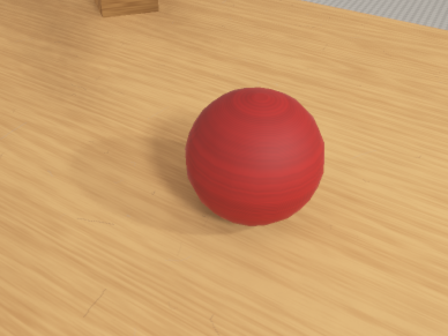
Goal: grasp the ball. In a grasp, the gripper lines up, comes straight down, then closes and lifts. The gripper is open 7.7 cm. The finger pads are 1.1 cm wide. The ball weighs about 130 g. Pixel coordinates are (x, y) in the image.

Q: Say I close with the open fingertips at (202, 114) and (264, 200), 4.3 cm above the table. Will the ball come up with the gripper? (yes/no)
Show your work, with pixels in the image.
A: Way in: clear.
The fingers overlap it by 3.0 cm from their tips.
Width at the pads: 6.8 cm
Once gripped, the pads press on it about 20° from head-on.
Weight: about 130 g
Center of mass: (253, 156), 1.4 cm horizontally from the middle of where it's gripped
The pads can hold that.
Answer: yes
